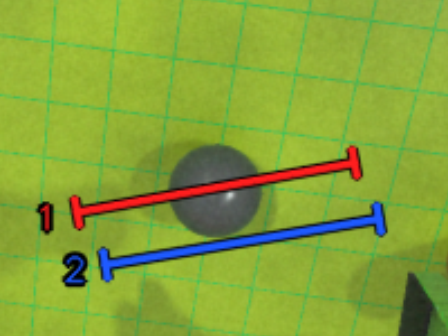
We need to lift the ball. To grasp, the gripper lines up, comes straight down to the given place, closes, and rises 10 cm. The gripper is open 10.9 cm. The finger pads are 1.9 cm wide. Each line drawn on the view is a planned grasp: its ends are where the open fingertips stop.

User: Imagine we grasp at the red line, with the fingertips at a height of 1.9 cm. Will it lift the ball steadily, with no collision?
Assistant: Yes
